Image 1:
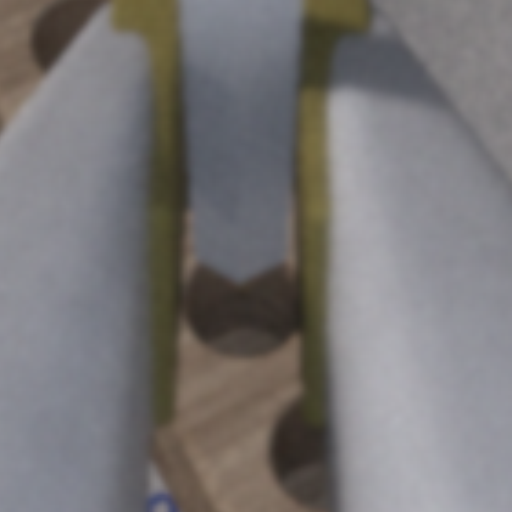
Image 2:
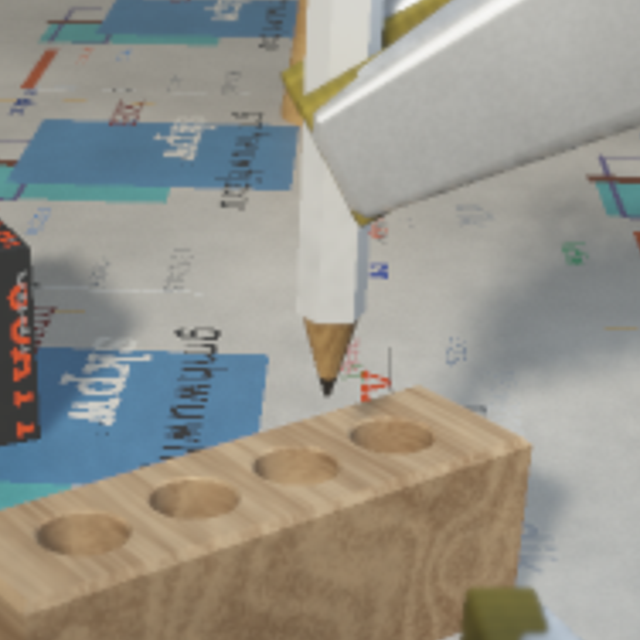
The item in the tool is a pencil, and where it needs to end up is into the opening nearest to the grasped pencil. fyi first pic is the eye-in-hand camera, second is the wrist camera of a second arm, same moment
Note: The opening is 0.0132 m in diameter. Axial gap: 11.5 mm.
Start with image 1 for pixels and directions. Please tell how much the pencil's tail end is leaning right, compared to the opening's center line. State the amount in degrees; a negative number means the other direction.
0
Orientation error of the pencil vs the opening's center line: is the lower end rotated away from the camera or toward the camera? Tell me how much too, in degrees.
0°
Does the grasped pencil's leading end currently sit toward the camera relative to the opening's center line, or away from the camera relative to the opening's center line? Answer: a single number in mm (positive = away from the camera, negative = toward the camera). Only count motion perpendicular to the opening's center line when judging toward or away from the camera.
-4.2
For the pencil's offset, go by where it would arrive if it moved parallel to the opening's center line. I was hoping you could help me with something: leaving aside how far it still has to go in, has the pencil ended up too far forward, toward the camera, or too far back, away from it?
forward
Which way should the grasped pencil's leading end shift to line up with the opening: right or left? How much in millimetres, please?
0.5 mm right
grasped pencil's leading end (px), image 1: (240, 291)
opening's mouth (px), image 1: (245, 299)
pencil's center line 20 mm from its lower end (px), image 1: (241, 200)
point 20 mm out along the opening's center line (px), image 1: (246, 216)
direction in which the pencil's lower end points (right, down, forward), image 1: [-0.01, 0.52, 0.85]
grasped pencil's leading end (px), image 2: (327, 395)
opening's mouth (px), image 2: (296, 464)
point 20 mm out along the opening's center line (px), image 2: (300, 341)
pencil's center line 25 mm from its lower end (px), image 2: (334, 231)
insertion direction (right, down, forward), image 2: [0.00, 0.84, 0.54]
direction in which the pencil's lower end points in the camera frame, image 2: [0.00, 0.84, 0.54]
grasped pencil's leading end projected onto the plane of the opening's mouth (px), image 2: (323, 465)
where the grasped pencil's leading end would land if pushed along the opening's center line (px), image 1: (240, 335)
